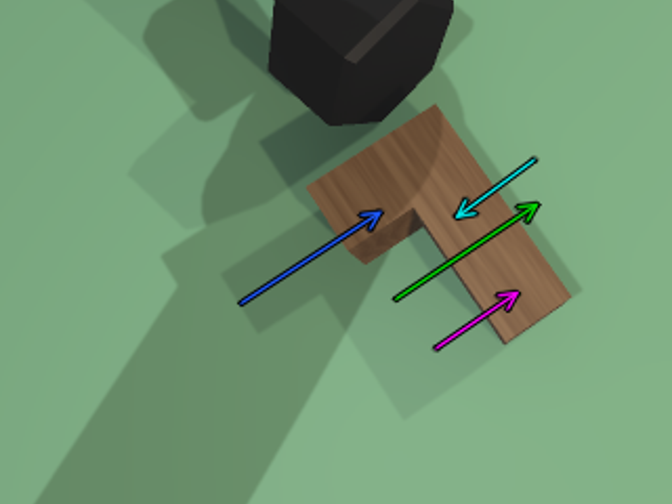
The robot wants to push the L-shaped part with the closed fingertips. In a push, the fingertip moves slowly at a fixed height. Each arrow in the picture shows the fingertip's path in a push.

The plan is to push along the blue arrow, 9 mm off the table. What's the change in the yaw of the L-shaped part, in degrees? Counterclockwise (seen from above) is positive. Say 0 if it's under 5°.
-17

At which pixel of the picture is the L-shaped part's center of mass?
(445, 224)

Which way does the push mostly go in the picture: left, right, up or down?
right

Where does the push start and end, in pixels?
From (241, 303) to (379, 212)
